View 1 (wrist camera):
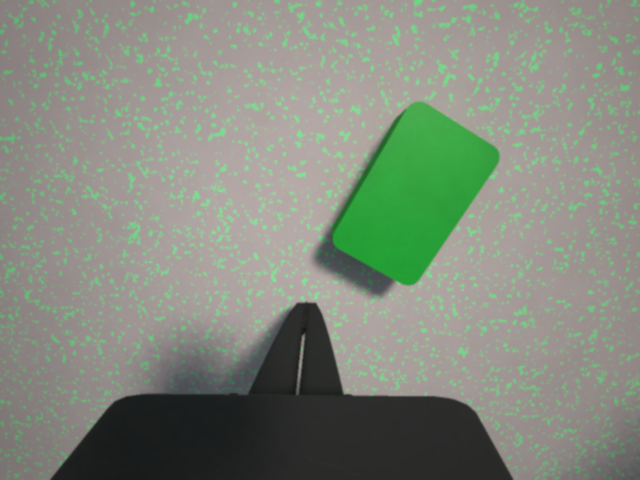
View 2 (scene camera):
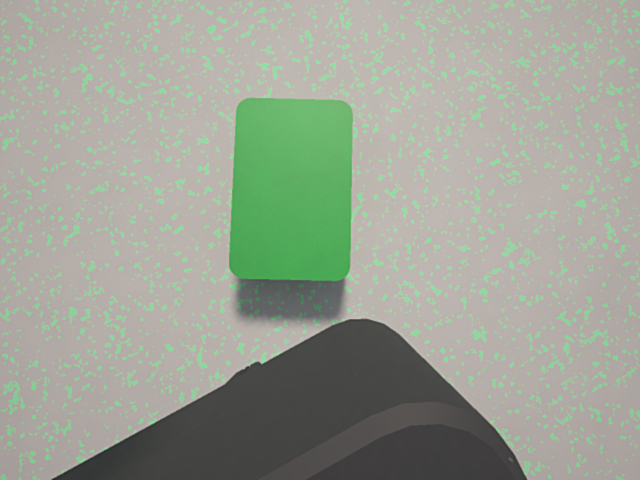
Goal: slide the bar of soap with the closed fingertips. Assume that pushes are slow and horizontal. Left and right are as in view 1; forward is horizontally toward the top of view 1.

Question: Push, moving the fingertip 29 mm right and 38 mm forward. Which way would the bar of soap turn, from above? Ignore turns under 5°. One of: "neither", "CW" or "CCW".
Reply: neither
